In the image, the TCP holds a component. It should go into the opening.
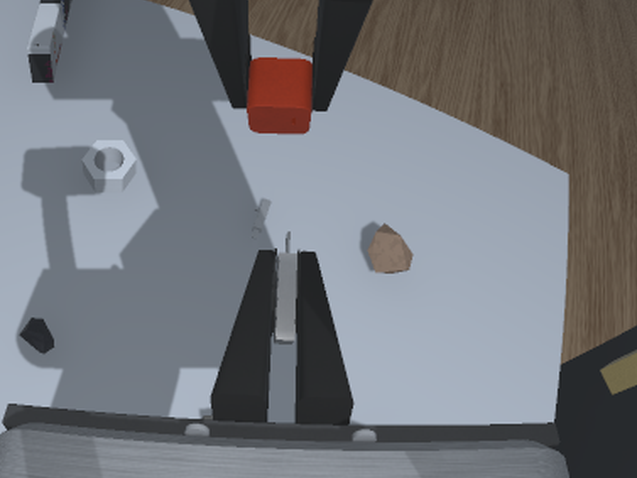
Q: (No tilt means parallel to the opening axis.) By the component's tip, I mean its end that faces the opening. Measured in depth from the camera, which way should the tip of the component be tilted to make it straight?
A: Toward the camera
